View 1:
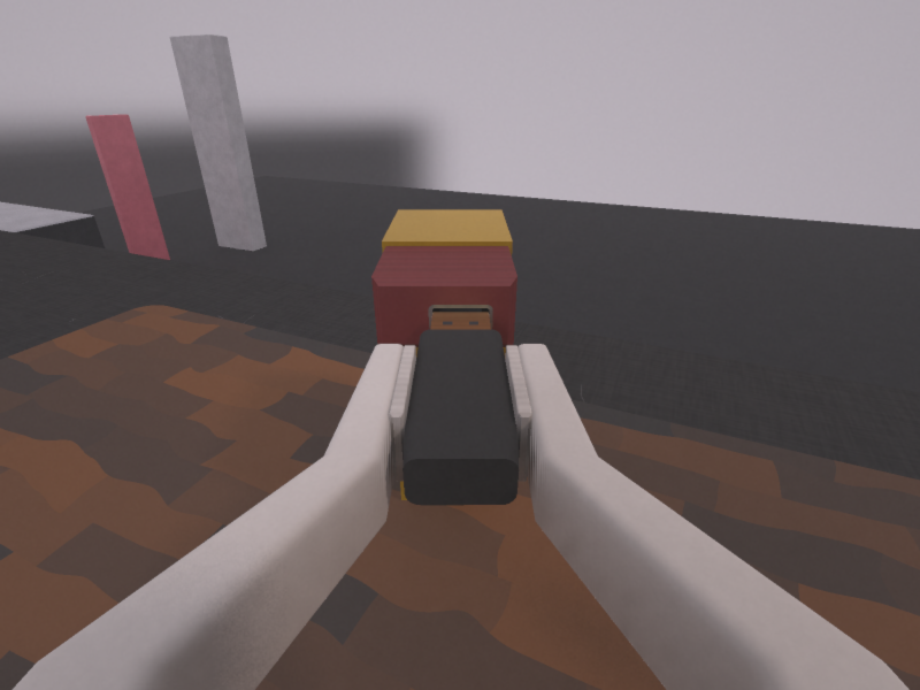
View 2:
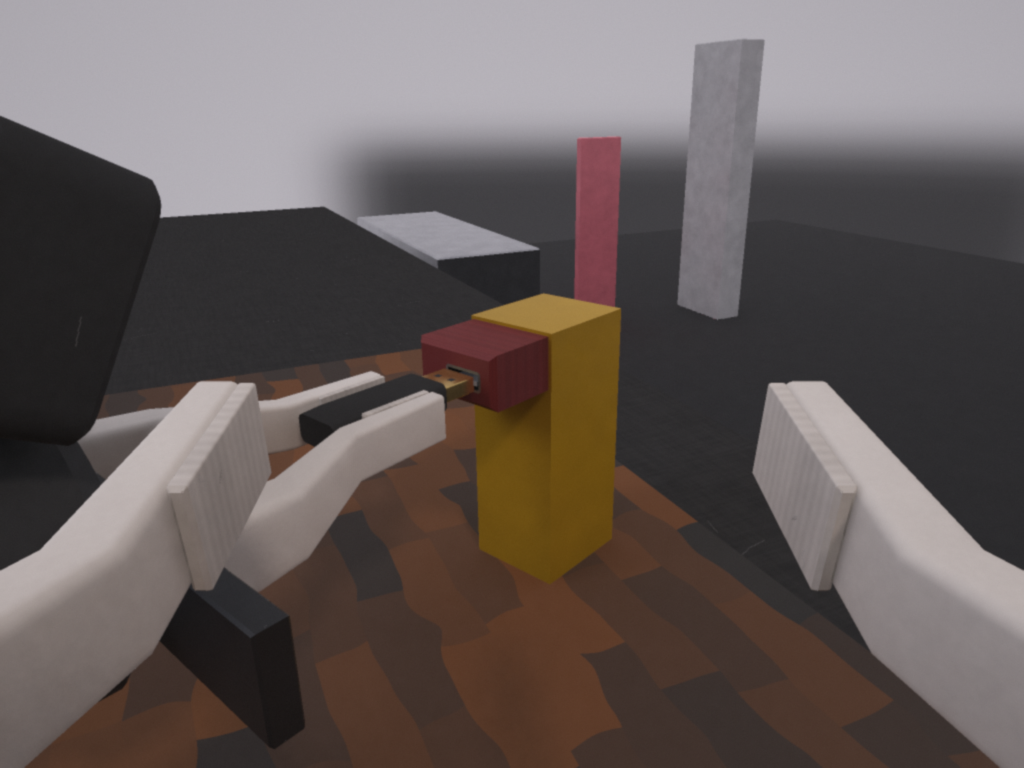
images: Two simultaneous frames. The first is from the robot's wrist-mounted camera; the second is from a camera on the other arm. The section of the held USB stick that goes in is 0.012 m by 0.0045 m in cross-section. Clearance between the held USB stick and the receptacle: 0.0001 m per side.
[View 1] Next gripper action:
It's lined up and straight, so guide it straight in.
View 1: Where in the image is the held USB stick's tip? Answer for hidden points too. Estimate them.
(460, 321)
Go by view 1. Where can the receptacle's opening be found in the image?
(460, 318)
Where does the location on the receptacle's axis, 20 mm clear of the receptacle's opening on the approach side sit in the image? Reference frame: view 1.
(460, 364)
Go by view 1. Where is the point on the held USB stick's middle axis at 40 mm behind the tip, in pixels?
(460, 439)
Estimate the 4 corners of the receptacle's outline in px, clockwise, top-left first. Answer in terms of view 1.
(432, 308), (489, 308), (488, 328), (432, 328)
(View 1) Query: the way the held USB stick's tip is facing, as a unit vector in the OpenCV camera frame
[0.00, -0.47, 0.89]
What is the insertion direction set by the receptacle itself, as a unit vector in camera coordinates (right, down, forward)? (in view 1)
[0.00, -0.46, 0.89]
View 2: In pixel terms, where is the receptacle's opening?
(463, 378)
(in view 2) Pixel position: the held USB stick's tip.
(459, 379)
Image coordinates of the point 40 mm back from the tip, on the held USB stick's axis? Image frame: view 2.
(345, 423)
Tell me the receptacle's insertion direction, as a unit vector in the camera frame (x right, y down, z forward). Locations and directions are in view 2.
[0.66, -0.27, 0.70]
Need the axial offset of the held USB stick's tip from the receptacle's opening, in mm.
1.5 mm
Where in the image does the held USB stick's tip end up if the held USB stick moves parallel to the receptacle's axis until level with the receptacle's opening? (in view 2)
(462, 378)
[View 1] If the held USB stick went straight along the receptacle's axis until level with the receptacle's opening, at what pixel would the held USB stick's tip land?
(460, 318)
